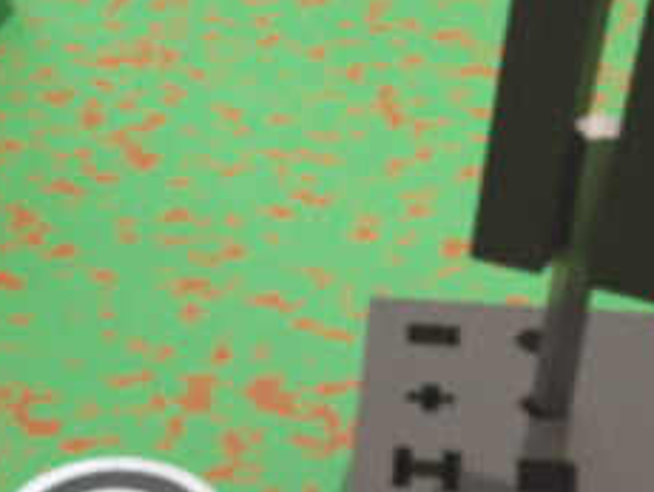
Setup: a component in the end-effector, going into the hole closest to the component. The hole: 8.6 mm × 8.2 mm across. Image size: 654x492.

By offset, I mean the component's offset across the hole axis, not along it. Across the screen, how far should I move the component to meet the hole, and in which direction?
1.6 mm to the left

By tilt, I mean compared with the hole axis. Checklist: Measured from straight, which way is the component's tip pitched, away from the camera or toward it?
The tip is pitched 4° away from the camera.

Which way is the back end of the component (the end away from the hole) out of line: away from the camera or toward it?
Toward it
